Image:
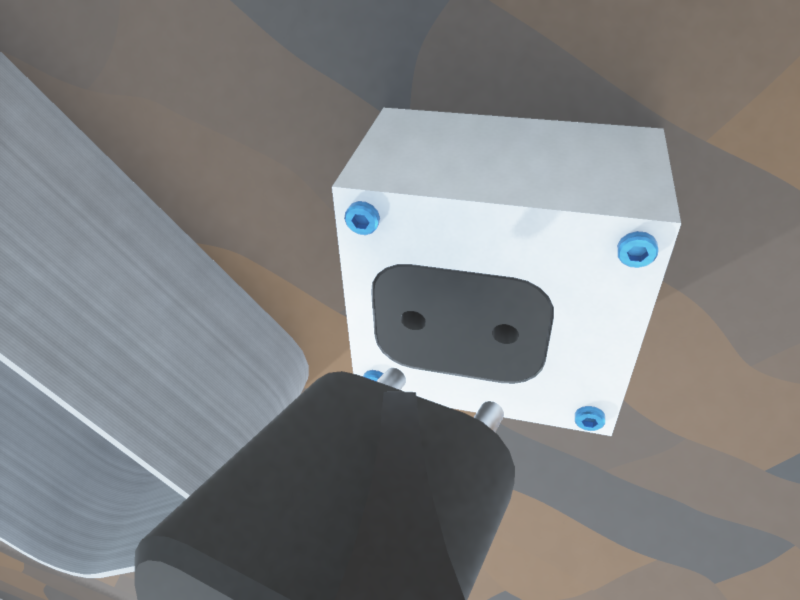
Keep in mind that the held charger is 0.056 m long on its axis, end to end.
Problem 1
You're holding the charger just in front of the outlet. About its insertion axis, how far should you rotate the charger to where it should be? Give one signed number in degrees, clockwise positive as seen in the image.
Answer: -2°
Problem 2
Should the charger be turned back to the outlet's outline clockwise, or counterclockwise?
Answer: counterclockwise
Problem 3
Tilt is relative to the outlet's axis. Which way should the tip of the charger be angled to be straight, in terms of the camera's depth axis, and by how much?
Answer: Toward the camera, 12°
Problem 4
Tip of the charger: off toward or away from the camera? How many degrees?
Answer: Away, 12°
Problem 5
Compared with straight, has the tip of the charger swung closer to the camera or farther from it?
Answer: farther
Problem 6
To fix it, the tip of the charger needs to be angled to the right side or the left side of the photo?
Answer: It needs to be angled to the left side.
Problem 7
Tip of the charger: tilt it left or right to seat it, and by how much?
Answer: Left by 14°
